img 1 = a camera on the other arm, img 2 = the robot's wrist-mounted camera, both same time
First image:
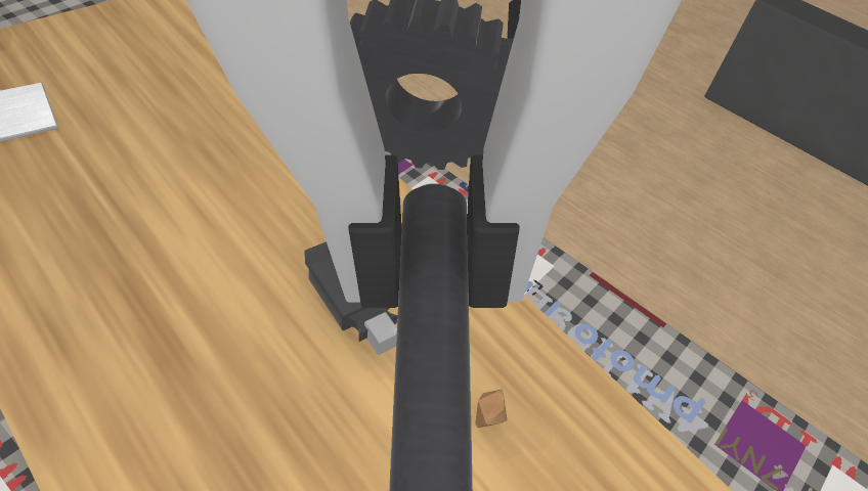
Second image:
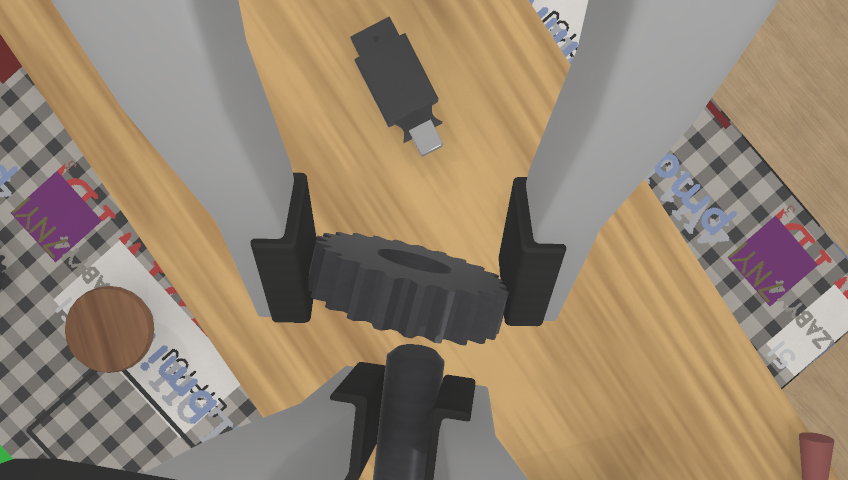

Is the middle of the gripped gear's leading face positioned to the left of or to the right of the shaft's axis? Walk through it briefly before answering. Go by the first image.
Leading end at (423, 103), shaft at (434, 197)
Gap along the axis ≈ 12.9 mm
Pushed straight on, it lands at (422, 154)
Its miss has a component of 13.7 px to the left
Scale that way ≈ 5.25 px/mm
Offset = 13.7 / 5.25 = 2.6 mm
Answer: Left

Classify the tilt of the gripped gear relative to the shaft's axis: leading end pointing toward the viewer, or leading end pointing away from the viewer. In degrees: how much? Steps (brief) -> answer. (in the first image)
Leading end at (423, 103)
10 mm back along its center line: (431, 69)
If it were straight, that would be at (424, 68)
The difference has a component of 0.4 px away from the viewer
At about 3.87 px/mm, that's 0.4 / 3.87 = 0.1 mm
Its back end leans asin(0.1 / 10) = 1° that way, so its leading end points toward the viewer
Answer: Toward, 1 deg

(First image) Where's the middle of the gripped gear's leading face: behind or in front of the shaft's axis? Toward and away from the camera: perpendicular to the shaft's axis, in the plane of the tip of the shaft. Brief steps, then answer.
The first image: leading end at (423, 103), shaft at (434, 197)
The second image: leading end at (402, 305), shaft at (416, 351)
Let g be the gap along the axis, d the offset away from the first image's camera, and s the offset to the right in the first image
s ≈ -2.6 mm
In the first image it looks 18.1 mm out along the axis: 0.79 g - 0.62 d - 0.01 s = 18.1
In the second image it looks 8.2 mm out along the axis: 0.95 g + 0.32 d - 0.03 s = 8.2
Solving: g = 12.9 mm, d = -12.8 mm
Answer: In front

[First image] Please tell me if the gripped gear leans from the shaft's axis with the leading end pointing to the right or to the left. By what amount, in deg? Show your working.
Leading end at (423, 103)
10 mm back along its center line: (431, 69)
If it were straight, that would be at (424, 68)
The difference has a component of 6.9 px to the right
At about 4.95 px/mm, that's 6.9 / 4.95 = 1.4 mm
Its back end leans asin(1.4 / 10) = 8° that way, so its leading end points to the left
Answer: Left, 8 deg
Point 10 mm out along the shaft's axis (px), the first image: (435, 159)
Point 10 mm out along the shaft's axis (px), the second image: (422, 306)
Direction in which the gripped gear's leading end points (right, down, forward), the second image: [-0.25, 0.96, 0.15]
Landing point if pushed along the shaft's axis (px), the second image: (395, 369)
